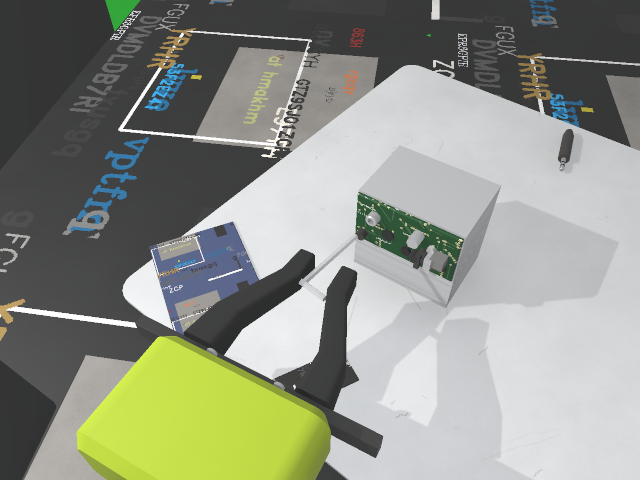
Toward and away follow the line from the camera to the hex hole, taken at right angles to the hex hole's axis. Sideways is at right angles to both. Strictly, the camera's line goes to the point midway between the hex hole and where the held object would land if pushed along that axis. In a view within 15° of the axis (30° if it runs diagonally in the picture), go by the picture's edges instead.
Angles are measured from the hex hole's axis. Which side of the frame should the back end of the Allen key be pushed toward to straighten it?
Right
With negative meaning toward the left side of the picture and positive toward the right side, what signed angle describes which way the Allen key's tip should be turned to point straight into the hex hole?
-7°
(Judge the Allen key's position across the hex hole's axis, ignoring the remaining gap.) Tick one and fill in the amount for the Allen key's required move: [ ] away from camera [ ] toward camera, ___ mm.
Away from camera, 2.3 mm
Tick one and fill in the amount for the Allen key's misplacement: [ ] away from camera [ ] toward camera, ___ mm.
Toward camera, 2.3 mm
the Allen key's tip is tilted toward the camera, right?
yes
